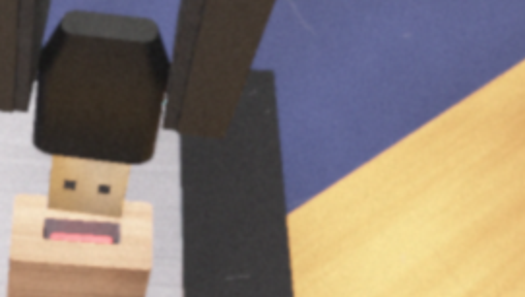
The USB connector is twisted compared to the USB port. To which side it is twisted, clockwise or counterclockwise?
Clockwise
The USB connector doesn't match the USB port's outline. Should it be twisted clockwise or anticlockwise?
anticlockwise
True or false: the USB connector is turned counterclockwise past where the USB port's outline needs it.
False
